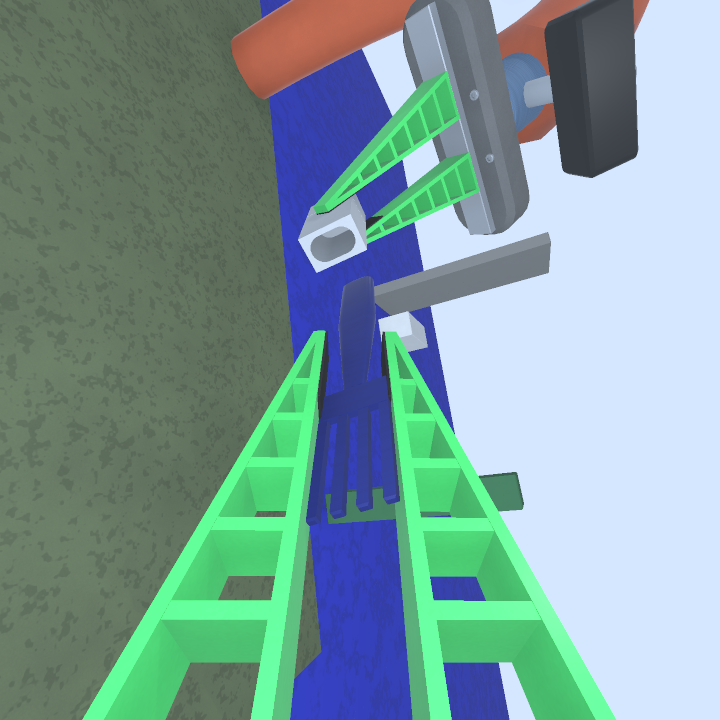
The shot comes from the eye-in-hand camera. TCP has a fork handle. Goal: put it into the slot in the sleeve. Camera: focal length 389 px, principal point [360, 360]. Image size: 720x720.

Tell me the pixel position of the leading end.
[358, 282]

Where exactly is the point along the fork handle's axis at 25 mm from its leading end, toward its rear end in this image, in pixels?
[357, 306]

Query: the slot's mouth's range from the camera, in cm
18.1 cm

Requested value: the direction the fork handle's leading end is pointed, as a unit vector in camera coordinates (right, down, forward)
[0.01, -0.53, 0.85]

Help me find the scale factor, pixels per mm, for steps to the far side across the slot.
2.2

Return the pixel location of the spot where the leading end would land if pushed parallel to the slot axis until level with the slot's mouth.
[358, 271]

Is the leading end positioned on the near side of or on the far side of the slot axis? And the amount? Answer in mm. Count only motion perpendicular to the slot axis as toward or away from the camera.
11.4 mm to the far side

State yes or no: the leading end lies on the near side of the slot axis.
no

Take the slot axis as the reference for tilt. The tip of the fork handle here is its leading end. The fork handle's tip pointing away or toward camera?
away

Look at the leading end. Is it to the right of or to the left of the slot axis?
right

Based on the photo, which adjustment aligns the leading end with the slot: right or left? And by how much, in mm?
12.5 mm left

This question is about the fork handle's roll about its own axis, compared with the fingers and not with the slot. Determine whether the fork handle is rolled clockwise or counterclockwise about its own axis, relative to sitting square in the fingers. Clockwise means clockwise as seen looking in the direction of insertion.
counterclockwise

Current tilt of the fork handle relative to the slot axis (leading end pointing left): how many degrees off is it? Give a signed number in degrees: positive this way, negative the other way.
-1

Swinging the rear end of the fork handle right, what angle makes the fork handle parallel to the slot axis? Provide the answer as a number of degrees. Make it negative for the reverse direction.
+1
